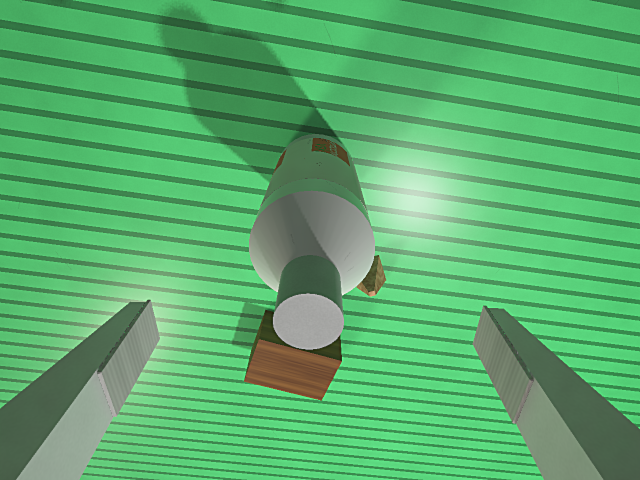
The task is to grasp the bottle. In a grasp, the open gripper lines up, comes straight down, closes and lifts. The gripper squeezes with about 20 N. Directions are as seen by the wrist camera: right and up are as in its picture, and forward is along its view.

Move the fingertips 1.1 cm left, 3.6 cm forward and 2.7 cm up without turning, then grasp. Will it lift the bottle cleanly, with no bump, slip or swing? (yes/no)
no

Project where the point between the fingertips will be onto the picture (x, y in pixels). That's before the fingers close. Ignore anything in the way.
(291, 241)
